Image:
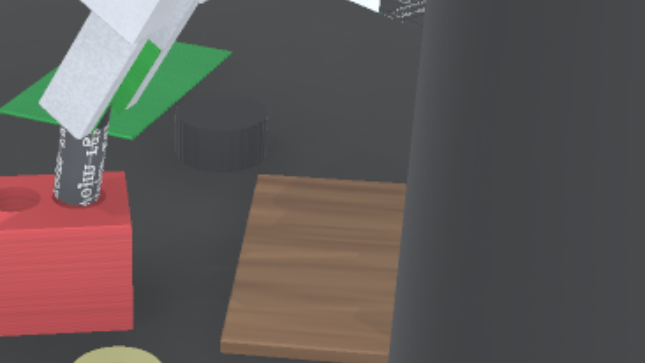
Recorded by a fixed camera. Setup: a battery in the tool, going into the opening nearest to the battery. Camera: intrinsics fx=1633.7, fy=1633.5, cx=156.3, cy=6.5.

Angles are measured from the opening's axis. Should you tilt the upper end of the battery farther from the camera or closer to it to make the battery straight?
farther

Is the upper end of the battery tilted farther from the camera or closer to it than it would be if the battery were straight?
closer

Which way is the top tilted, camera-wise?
Toward the camera.

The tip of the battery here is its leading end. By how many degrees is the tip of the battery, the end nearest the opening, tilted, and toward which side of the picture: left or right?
7° to the left

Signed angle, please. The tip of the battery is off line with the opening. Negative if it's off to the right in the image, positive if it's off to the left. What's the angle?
7°

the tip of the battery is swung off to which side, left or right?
left

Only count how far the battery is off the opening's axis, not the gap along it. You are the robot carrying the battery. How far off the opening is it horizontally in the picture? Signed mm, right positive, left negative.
-1 mm
